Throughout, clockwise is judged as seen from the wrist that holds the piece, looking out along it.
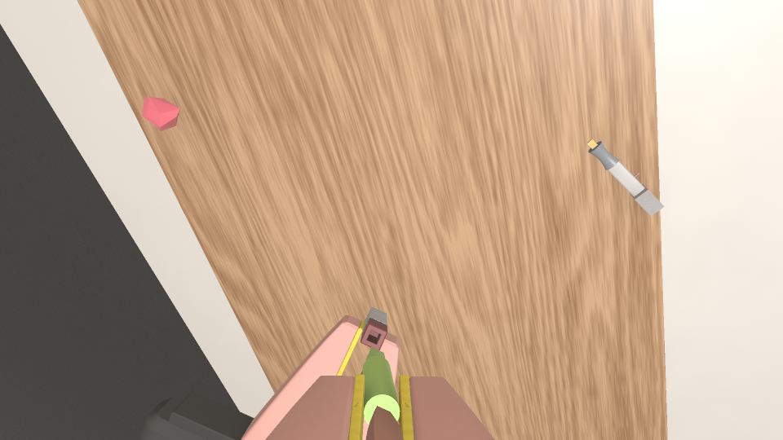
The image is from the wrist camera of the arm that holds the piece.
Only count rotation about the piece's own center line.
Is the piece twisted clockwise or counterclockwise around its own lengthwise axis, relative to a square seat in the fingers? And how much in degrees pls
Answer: clockwise, 25 degrees

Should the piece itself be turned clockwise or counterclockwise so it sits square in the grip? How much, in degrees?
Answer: counterclockwise, 25 degrees

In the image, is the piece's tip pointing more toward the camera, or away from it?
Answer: away
